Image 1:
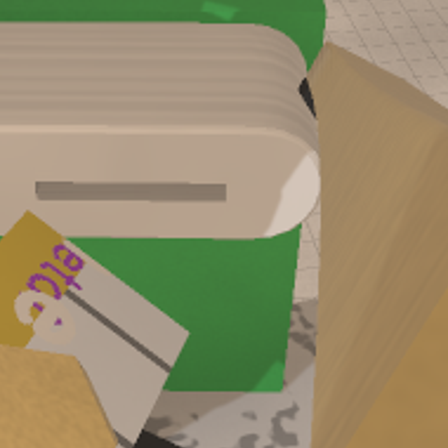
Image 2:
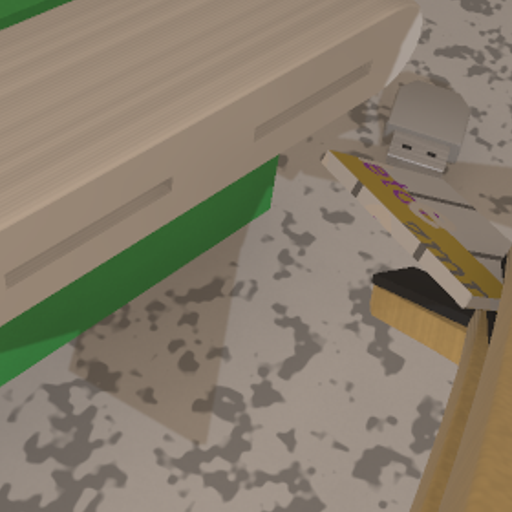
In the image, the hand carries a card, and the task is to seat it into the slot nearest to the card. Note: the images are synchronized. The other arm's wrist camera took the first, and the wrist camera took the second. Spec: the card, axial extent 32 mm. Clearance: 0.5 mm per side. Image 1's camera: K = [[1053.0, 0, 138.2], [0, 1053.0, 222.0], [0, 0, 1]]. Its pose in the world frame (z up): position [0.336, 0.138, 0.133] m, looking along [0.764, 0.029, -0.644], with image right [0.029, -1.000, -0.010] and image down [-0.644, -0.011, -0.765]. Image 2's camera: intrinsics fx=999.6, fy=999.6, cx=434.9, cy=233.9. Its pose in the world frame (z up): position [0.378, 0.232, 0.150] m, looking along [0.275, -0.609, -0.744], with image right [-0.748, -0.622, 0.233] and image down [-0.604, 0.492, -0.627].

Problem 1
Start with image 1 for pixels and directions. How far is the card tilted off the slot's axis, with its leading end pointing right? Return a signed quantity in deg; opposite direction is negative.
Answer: 17

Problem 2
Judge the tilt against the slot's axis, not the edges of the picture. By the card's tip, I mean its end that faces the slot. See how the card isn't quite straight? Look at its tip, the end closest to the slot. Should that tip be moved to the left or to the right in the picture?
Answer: Left

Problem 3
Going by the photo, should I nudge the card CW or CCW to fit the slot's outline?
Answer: Nudge it 32° CCW.

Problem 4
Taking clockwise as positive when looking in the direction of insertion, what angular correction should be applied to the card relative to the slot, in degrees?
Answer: -32°

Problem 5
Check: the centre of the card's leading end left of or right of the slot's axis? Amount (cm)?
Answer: left, 0.2 cm

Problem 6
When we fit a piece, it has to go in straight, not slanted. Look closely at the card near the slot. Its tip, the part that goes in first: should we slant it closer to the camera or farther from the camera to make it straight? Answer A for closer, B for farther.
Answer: A

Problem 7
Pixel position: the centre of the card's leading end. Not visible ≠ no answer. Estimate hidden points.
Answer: (105, 276)

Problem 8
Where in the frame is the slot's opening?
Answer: (130, 191)

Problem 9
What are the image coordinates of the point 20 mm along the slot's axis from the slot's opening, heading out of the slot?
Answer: (124, 299)

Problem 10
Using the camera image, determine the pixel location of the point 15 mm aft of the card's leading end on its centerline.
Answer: (58, 344)

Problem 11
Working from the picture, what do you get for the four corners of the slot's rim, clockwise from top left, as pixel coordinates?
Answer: (34, 181), (226, 183), (225, 201), (36, 199)

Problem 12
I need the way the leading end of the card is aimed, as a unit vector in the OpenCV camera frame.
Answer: [0.30, -0.44, 0.84]

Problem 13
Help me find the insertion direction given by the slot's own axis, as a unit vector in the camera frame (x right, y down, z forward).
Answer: [0.03, -0.64, 0.76]

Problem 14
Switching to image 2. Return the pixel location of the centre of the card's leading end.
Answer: (384, 170)

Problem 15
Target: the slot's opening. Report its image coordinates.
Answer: (315, 99)

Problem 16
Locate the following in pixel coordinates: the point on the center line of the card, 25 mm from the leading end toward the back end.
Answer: (492, 274)

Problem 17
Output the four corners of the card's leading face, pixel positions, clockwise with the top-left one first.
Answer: (327, 148), (441, 178), (434, 189), (320, 161)

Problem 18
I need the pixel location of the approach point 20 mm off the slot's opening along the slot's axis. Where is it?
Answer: (415, 178)

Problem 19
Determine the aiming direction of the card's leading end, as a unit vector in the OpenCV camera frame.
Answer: [-0.58, -0.57, 0.58]

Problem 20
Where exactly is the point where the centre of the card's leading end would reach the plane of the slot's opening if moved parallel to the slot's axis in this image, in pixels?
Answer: (303, 105)

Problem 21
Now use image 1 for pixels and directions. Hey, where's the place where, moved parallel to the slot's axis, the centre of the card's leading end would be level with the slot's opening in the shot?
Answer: (111, 191)

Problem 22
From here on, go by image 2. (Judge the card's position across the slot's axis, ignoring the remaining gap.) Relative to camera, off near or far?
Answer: Near

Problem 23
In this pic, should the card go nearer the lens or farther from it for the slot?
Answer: Farther
